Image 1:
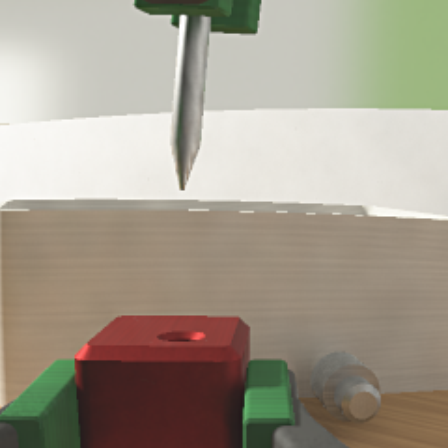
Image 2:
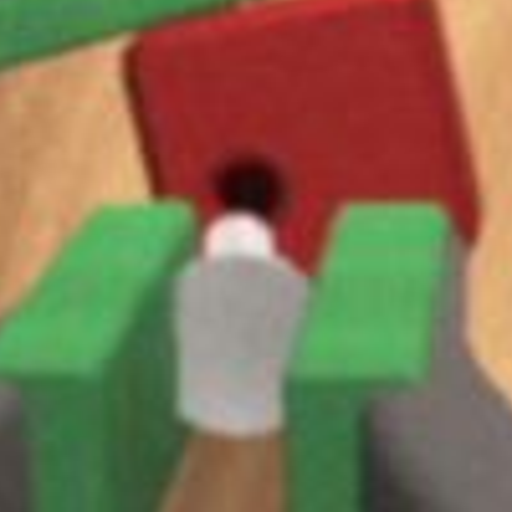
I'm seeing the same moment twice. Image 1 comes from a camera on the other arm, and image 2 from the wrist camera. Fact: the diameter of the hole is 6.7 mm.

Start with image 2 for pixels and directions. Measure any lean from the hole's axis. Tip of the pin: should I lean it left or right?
Right.
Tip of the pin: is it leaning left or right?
Left.
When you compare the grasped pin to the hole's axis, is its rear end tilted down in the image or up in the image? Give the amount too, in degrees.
Down, 2°
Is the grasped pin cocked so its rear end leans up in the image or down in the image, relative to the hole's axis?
Down
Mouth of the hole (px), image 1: (181, 336)
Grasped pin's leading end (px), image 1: (181, 189)
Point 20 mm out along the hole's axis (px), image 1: (179, 229)
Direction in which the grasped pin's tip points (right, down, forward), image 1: [-0.07, 0.99, 0.11]
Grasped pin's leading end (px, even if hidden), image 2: (238, 231)
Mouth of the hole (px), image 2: (245, 196)
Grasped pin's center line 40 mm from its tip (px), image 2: (239, 335)
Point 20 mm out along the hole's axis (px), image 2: (216, 225)
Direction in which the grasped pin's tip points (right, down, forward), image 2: [-0.13, -0.19, 0.97]
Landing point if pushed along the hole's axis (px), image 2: (276, 190)
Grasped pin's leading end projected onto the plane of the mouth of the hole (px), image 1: (184, 332)
